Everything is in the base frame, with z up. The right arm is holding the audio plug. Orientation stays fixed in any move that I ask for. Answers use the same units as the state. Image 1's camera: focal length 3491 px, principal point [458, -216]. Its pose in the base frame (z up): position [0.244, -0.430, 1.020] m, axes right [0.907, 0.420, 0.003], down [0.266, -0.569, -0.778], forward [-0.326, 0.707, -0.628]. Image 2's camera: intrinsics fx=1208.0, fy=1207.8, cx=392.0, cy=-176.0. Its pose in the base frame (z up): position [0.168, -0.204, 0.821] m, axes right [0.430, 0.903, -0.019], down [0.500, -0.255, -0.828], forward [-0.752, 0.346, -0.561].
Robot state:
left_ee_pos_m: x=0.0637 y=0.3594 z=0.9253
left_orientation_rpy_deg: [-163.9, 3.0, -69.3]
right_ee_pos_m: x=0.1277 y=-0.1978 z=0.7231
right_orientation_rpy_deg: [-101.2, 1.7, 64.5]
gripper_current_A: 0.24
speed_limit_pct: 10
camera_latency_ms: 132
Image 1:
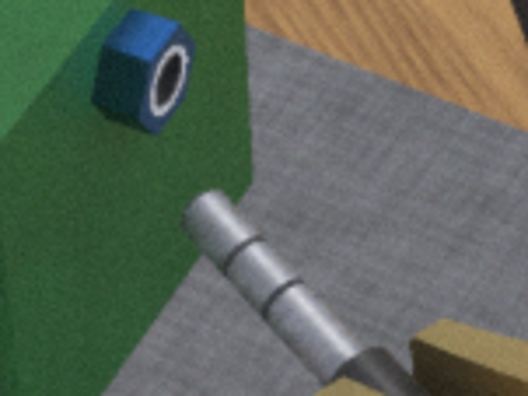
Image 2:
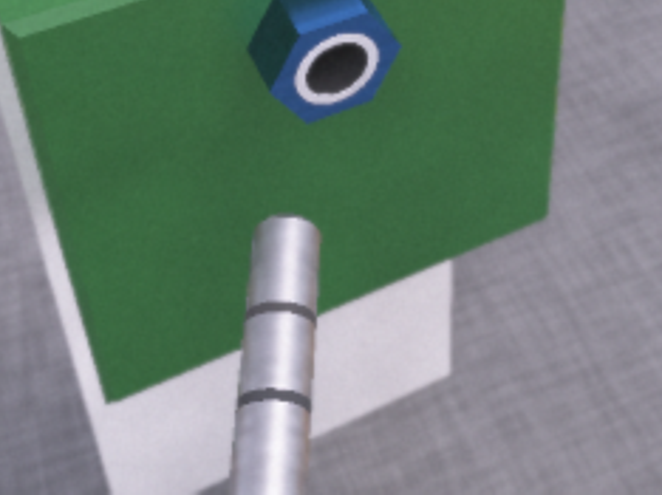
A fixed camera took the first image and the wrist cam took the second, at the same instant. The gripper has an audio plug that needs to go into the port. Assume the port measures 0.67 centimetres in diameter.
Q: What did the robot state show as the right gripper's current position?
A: x=0.1277 y=-0.1978 z=0.7231
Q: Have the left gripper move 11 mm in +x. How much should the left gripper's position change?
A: x=0.0110 y=0.0000 z=0.0000
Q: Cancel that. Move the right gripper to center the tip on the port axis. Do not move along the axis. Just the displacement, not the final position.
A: x=0.0000 y=0.0091 z=0.0089
